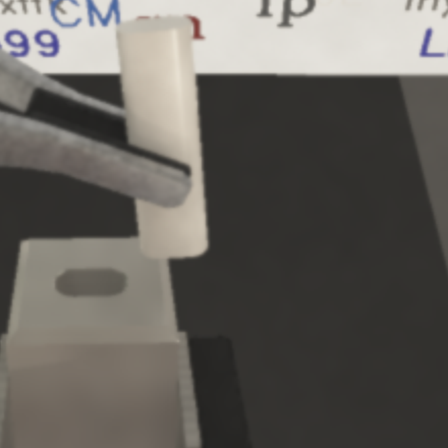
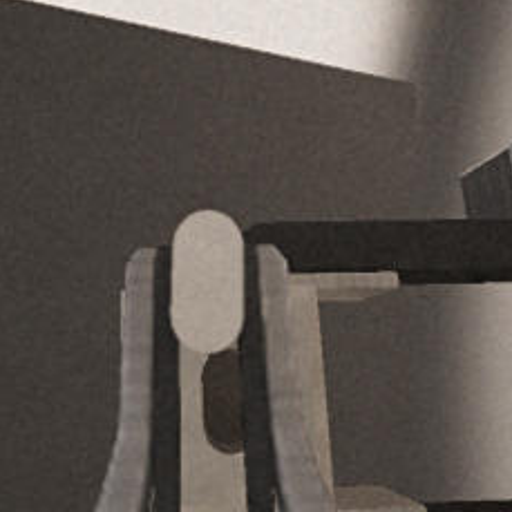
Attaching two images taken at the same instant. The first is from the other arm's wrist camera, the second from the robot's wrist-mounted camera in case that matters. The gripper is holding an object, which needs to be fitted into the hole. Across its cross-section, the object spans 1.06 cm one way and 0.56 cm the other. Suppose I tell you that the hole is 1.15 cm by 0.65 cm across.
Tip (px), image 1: (174, 246)
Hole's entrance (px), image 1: (90, 281)
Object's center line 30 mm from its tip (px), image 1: (157, 76)
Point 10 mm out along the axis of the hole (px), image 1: (89, 229)
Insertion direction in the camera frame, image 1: [0.02, 0.91, 0.41]
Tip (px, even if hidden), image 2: (206, 278)
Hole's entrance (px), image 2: (229, 400)
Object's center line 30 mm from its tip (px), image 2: (207, 279)
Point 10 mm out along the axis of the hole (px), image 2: (231, 402)
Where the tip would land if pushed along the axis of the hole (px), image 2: (206, 282)
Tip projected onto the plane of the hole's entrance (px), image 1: (173, 271)

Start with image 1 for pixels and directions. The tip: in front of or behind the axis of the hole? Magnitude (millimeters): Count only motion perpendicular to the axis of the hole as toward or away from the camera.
Behind, 2.9 mm

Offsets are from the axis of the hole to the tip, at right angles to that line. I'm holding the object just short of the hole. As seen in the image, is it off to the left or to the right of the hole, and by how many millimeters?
To the right, 13.3 mm

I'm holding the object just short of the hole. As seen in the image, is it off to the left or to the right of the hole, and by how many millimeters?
To the right, 13.3 mm

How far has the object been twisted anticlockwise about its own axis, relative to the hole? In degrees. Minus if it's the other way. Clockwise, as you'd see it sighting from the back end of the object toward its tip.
-3.0

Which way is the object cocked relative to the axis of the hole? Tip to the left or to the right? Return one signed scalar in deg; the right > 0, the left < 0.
5.8

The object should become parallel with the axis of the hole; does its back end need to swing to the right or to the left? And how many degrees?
Right, 5.8°

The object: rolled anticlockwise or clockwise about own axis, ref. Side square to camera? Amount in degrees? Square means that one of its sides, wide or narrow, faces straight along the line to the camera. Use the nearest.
Clockwise, 1.0°
